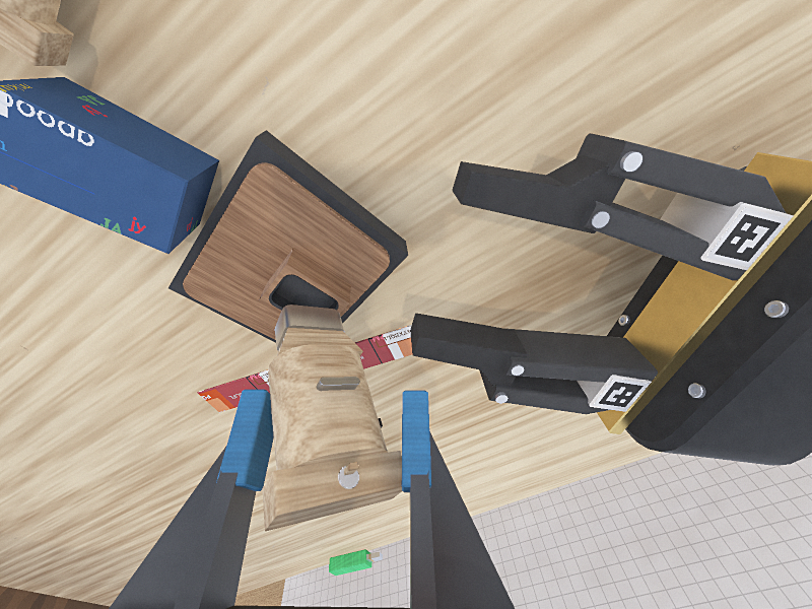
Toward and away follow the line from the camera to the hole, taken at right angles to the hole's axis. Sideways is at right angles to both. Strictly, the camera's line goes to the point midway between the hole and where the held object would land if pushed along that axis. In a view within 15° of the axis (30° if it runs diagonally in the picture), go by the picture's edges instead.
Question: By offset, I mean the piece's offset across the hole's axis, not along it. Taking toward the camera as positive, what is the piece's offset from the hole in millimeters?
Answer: -1 mm
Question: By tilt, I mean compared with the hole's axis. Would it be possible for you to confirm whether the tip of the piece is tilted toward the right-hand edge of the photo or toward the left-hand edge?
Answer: It is tilted toward the left-hand edge.
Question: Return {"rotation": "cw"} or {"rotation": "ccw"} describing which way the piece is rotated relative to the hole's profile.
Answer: {"rotation": "ccw"}
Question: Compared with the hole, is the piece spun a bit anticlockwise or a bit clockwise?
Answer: anticlockwise
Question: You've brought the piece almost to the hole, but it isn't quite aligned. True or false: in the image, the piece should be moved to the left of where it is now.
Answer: True
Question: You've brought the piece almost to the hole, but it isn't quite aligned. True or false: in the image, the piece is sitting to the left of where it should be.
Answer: False
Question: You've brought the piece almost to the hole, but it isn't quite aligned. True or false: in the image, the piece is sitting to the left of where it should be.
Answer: False
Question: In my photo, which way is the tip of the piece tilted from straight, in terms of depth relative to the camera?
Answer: Toward the camera
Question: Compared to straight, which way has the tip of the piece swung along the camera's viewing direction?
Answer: Toward the camera
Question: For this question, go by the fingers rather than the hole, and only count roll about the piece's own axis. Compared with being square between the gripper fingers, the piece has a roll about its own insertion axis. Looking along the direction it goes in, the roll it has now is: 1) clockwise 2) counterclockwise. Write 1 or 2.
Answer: 1
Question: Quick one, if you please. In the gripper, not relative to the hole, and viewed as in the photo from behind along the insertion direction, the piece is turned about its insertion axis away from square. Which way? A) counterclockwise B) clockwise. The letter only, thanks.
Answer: B
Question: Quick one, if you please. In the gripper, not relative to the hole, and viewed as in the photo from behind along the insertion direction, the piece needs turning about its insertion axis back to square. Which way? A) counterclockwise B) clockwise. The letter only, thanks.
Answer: A
